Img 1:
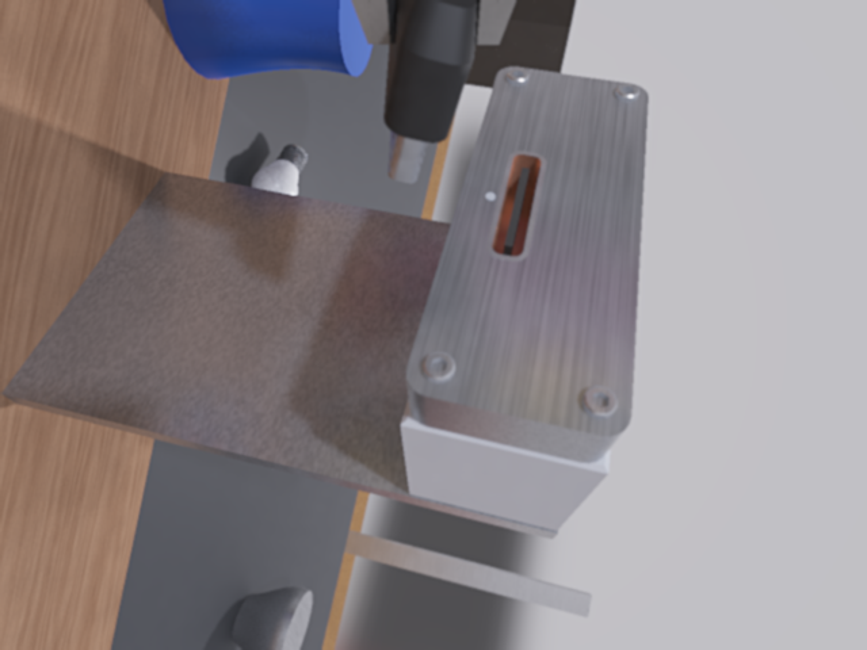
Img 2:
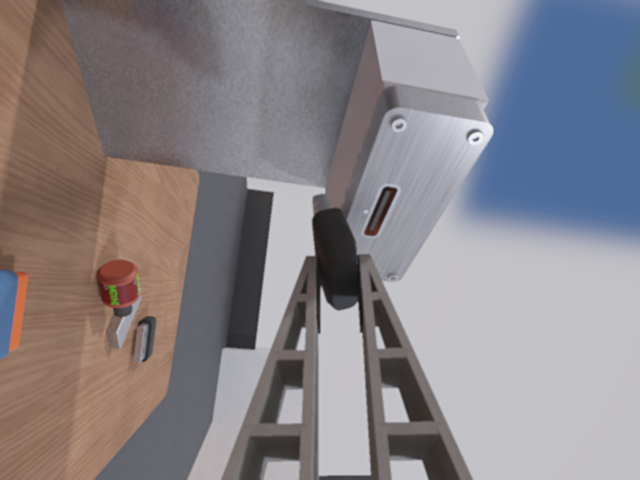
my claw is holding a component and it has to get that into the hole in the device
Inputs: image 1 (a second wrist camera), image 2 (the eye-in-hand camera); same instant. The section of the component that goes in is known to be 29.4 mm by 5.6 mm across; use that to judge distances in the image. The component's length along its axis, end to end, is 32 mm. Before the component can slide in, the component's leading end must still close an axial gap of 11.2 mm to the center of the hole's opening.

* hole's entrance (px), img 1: [518, 202]
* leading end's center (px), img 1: [403, 134]
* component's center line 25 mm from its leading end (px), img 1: [435, 8]
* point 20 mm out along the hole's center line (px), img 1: [532, 121]
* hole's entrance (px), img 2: [379, 212]
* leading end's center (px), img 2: [321, 222]
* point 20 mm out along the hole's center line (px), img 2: [384, 251]
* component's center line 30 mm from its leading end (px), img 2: [343, 283]
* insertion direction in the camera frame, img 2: [0.00, -0.77, 0.64]
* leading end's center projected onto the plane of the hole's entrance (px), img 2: [321, 201]
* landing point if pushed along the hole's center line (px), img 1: [406, 177]
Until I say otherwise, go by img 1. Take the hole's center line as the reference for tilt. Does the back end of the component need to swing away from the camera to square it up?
No
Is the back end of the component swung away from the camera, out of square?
Yes
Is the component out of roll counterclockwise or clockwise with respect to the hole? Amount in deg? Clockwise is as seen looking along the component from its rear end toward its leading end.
counterclockwise, 13.8°
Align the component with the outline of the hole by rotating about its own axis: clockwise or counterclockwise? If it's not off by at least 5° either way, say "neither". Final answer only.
clockwise
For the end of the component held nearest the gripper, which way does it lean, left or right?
right
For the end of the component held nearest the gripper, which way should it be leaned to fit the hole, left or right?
left
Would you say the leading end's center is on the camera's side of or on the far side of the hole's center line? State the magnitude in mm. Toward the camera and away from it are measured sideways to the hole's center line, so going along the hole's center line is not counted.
far side, 5.9 mm
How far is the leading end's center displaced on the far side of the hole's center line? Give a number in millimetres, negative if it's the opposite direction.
5.9
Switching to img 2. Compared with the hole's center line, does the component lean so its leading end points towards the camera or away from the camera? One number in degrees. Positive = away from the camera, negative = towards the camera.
2.3
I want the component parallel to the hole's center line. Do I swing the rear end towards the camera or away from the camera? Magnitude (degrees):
away, 2.3°
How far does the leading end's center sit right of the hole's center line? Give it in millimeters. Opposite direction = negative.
-23.5
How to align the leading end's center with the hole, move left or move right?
right
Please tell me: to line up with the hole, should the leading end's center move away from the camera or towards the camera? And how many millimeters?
away, 8.9 mm
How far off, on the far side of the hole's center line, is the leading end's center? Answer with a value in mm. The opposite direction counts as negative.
-8.9
